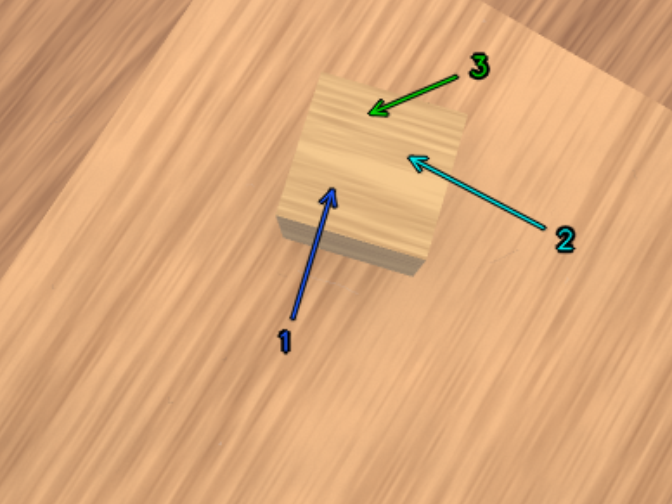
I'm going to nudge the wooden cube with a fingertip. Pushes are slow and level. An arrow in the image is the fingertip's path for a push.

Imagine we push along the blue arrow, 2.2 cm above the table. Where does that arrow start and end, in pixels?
From (292, 318) to (332, 190)

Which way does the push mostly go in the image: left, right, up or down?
up

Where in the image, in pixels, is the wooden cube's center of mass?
(369, 180)

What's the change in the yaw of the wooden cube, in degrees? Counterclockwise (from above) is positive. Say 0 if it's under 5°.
-32
